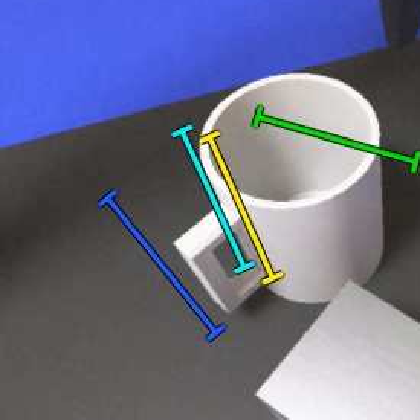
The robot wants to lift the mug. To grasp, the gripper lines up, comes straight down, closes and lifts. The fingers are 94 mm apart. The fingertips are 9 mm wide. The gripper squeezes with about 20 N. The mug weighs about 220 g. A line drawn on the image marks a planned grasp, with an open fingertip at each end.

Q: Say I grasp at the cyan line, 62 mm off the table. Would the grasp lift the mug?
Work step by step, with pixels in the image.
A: Open fingertips: (182, 130) and (244, 267)
Way in: clear.
The fingers overlap it by 29 mm from their tips.
Width at the pads: 24 mm
Once gripped, the pads press on it head-on.
Weight: about 220 g
Center of mass: (299, 211), 35 mm horizontally from the middle of where it's gripped
The pads can hold that.
Answer: Yes.
